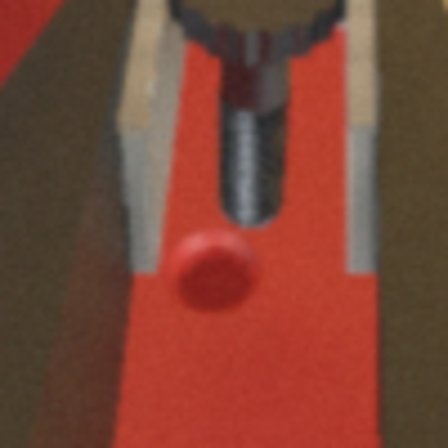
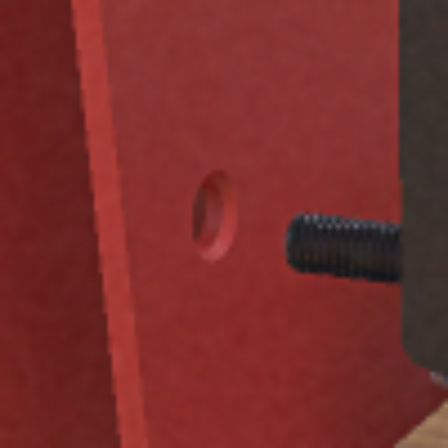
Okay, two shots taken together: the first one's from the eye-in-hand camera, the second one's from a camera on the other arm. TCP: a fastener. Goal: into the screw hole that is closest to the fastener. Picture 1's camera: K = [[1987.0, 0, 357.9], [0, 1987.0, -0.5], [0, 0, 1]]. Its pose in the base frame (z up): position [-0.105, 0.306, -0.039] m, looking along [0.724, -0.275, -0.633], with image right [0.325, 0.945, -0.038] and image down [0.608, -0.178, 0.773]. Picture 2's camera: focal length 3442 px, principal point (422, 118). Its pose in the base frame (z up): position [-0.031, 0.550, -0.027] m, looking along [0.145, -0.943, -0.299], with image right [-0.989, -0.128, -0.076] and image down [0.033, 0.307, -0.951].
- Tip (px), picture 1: (250, 201)
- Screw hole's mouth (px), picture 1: (213, 271)
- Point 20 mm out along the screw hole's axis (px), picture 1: (200, 147)
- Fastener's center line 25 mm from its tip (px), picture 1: (256, 25)
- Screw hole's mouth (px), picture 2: (215, 215)
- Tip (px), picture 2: (299, 241)
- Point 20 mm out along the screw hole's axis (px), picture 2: (396, 232)
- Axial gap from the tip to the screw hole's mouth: 11.4 mm
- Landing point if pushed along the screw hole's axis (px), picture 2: (195, 231)
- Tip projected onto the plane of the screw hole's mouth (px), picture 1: (256, 270)
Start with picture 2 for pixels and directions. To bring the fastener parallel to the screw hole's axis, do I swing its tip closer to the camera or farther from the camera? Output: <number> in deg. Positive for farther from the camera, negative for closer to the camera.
-3.0
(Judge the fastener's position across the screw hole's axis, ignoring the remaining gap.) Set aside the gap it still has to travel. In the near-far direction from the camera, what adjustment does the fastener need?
Move it farther from the camera.
